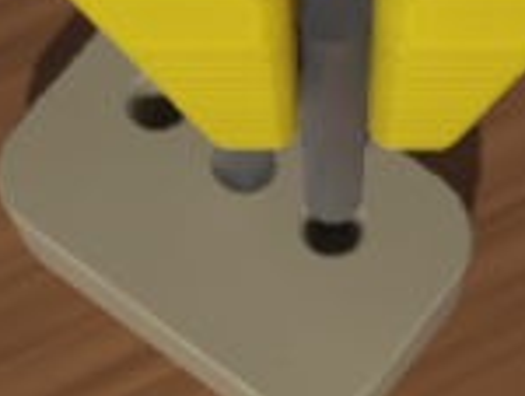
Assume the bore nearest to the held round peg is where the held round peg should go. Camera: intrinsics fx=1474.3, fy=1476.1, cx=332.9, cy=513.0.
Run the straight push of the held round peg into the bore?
Yes. It's lined up and straight, so push it straight in.
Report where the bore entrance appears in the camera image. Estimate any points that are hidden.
x=333, y=224
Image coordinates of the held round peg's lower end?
x=333, y=195
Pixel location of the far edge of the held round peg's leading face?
x=333, y=168
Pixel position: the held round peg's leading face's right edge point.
x=362, y=195
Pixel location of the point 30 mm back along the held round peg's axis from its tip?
x=333, y=34
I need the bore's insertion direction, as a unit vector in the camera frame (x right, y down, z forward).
[0.00, 0.21, 0.98]
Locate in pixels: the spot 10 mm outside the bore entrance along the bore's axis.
x=333, y=183
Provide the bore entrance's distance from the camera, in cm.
15.5 cm
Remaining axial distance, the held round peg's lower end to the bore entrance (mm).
7.0 mm
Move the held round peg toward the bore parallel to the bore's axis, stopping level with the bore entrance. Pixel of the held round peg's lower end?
x=333, y=224
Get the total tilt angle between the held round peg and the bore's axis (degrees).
0°
